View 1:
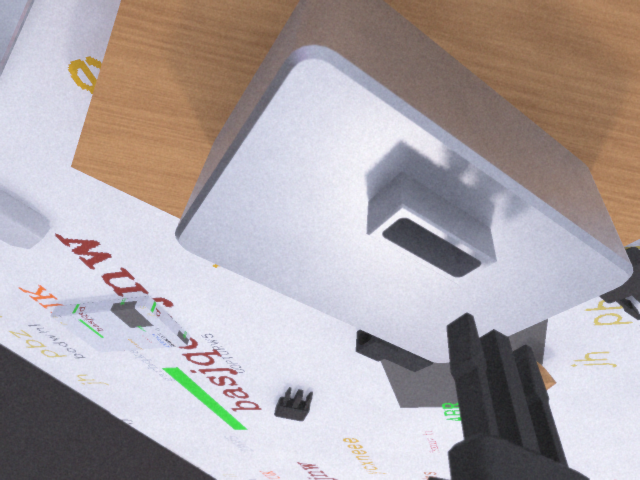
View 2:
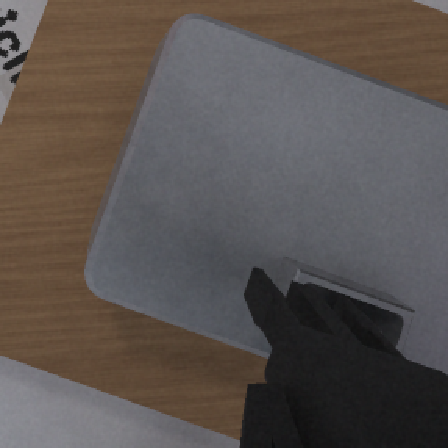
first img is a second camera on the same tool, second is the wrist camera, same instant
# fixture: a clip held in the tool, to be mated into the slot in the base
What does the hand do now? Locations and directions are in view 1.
Tilt the clip's back end 3.2° left and 5.4° farther from the camera, pivoting on its tip. Shift the clip 8 mm left and 12 mm closer to the camera. Then push it straight in.
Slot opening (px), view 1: (432, 249)
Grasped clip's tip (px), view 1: (489, 337)
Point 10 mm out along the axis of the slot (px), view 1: (436, 298)
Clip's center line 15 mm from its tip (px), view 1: (509, 423)
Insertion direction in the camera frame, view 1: [0.10, -0.75, 0.66]
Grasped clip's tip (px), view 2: (296, 297)
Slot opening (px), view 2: (349, 316)
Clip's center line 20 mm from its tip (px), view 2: (354, 374)
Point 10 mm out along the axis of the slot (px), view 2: (378, 340)
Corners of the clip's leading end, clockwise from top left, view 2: (253, 266), (349, 298), (338, 328), (242, 296)
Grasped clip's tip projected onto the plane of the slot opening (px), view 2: (275, 276)
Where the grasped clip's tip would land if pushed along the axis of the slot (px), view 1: (481, 287)
